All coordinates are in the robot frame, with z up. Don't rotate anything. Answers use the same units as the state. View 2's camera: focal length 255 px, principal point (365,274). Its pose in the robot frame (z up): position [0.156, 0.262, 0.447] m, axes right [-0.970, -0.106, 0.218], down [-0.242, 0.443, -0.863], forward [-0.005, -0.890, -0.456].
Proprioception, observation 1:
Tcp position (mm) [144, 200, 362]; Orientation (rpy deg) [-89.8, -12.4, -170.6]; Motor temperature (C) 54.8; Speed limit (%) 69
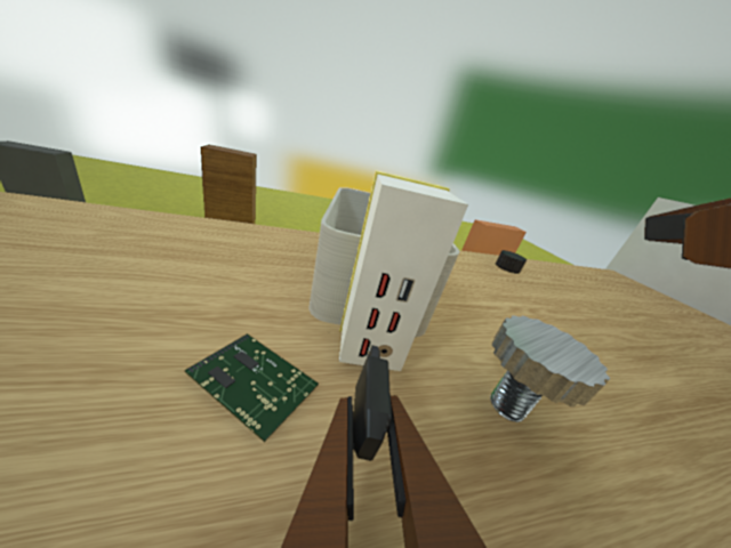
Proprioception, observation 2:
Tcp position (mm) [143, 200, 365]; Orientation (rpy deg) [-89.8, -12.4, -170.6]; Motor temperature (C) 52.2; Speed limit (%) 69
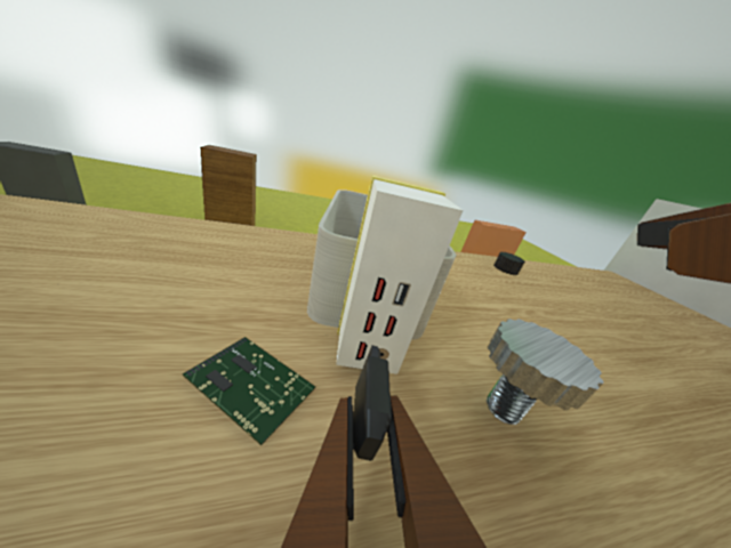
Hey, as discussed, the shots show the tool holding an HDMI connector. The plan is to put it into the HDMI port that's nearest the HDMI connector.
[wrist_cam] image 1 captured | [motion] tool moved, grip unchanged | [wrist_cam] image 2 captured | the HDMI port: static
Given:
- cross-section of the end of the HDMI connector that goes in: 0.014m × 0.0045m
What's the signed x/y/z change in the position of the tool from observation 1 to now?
[-1, 0, 3]

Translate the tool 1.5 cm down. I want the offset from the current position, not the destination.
[0, 0, -15]
